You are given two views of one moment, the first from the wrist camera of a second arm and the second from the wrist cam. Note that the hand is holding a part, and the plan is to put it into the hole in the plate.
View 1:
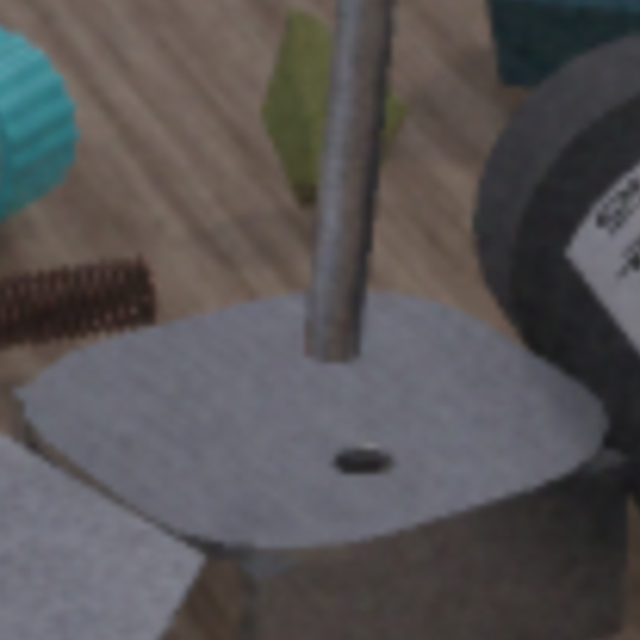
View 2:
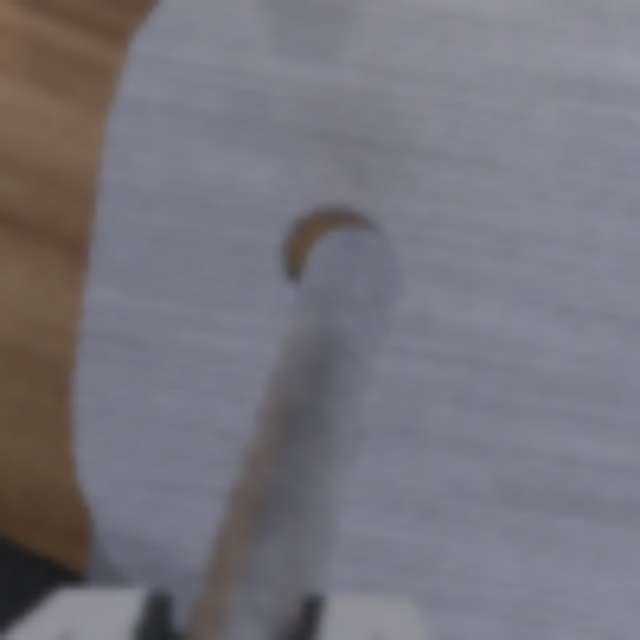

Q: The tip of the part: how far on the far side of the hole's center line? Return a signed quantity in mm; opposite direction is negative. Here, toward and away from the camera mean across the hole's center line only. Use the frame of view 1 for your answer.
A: -0.4

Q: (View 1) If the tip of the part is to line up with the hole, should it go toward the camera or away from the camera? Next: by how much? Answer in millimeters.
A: away, 0.4 mm

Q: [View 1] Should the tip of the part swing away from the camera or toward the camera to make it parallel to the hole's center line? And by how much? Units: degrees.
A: away, 1°

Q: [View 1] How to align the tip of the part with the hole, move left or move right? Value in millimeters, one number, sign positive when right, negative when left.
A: 2.8
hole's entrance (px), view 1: (364, 459)
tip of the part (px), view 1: (331, 351)
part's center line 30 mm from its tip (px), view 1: (362, 37)
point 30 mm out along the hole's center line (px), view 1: (366, 153)
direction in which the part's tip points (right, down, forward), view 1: [-0.17, 0.93, 0.33]
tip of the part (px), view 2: (354, 274)
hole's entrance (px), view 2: (335, 263)
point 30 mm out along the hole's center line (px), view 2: (301, 429)
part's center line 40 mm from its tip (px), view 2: (262, 587)
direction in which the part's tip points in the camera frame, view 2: [0.03, -0.44, 0.90]
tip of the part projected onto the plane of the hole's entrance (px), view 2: (364, 220)
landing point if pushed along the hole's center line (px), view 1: (331, 461)

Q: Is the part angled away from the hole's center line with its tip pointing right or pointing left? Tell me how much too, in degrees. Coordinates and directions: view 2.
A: right, 3°

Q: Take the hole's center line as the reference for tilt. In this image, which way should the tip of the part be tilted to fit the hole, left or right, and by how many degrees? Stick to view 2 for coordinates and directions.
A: Left, 3 degrees

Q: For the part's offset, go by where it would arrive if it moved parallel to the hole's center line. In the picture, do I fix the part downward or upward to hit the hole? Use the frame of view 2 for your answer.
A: Fix it downward in the picture.
